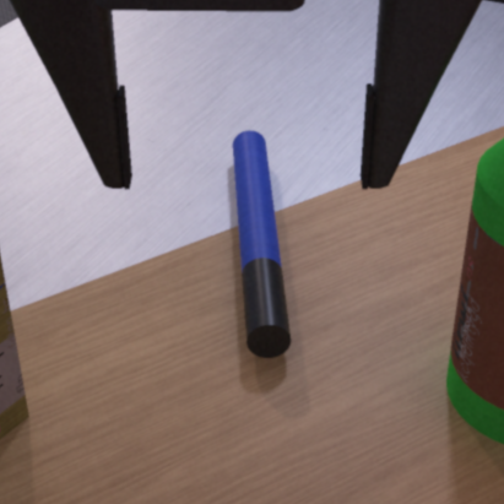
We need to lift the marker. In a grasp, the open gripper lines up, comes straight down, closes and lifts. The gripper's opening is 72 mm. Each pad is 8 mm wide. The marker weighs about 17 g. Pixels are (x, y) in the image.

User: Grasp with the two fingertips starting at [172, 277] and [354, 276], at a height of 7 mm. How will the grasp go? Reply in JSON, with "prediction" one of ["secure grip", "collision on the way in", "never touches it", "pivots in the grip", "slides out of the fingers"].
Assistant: {"prediction": "secure grip"}
